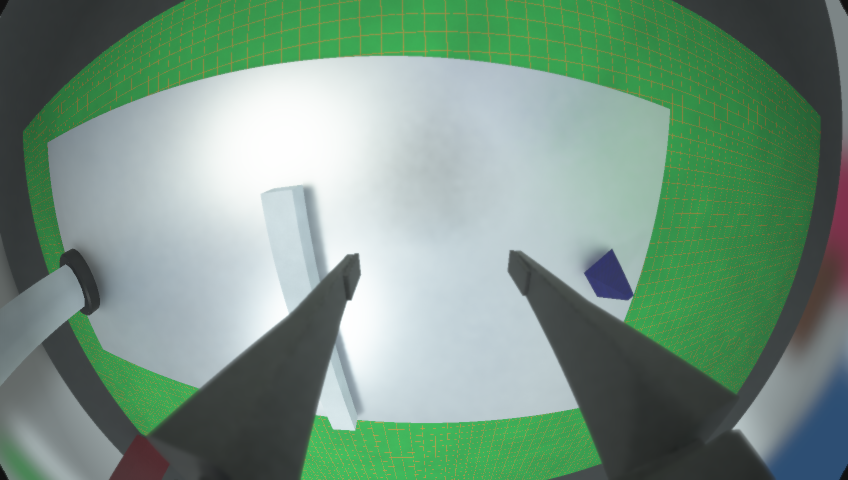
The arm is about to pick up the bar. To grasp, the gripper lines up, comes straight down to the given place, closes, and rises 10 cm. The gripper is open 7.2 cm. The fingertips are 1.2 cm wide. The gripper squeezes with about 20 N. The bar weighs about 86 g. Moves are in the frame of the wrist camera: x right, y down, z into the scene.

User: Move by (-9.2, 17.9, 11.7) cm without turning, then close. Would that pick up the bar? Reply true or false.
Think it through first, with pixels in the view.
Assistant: Open fingertips: (307, 421) and (374, 426)
Their height above the table: 0.5 cm
Way in: clear.
Between the pads: nothing. They close 0.3 cm to the side of it.
Answer: false
